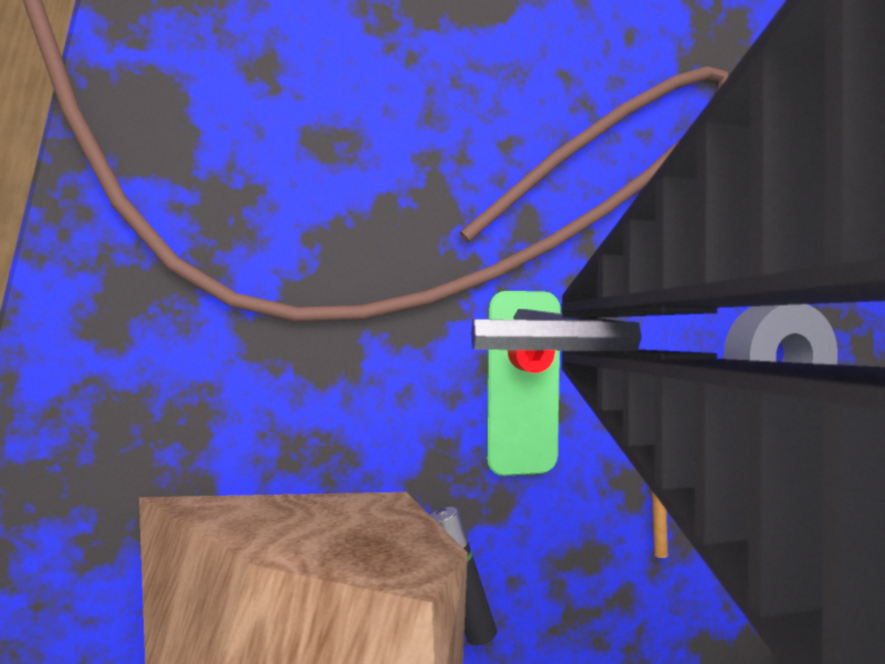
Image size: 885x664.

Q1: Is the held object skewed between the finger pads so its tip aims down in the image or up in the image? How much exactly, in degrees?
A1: Up, 4°
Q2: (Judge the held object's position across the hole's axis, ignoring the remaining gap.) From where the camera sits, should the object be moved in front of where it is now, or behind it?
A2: behind
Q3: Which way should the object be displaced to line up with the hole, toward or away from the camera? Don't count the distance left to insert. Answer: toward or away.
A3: away
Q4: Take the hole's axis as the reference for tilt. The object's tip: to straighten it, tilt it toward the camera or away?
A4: Toward, by 9°.
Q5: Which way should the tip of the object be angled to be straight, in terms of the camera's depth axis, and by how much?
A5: Toward the camera, 9°
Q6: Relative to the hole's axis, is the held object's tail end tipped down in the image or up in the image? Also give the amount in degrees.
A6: Down, 3°
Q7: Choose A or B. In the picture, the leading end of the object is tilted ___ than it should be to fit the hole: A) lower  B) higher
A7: B
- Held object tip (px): x=522, y=317
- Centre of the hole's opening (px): x=535, y=352
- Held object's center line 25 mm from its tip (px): x=544, y=321
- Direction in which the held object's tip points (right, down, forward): [-0.10, -0.07, 0.99]
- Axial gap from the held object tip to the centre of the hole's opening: 14.4 mm
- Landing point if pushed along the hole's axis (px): x=505, y=317
